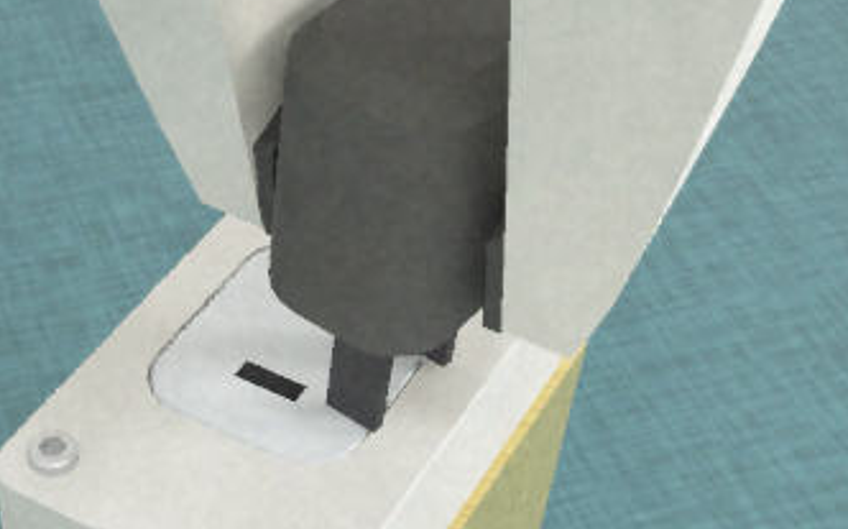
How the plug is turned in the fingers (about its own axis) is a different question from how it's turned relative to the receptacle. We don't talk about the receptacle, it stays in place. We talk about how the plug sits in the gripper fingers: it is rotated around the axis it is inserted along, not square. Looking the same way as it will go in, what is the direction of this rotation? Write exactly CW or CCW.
CW
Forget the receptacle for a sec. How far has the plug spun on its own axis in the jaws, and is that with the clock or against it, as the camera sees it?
8 degrees with the clock
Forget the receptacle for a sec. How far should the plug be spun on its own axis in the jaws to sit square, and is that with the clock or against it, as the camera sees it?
8 degrees against the clock
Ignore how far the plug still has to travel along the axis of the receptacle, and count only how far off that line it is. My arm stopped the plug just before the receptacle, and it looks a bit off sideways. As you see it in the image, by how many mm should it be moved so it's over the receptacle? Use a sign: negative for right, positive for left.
+9.9 mm
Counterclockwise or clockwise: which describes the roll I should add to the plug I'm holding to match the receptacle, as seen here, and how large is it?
Counterclockwise, 8°.
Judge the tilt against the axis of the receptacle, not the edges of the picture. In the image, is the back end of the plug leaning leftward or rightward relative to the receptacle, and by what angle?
Rightward, 2°
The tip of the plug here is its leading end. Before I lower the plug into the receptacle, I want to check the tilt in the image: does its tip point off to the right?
No
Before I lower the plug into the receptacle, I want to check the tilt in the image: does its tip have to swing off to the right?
Yes
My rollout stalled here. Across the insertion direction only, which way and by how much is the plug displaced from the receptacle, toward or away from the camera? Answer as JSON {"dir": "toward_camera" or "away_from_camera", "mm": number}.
{"dir": "toward_camera", "mm": 4.9}
